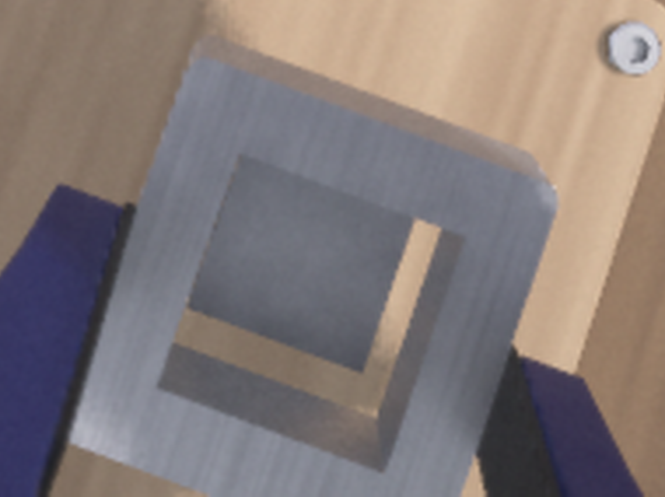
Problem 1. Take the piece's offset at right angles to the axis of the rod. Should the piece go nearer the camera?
Yes
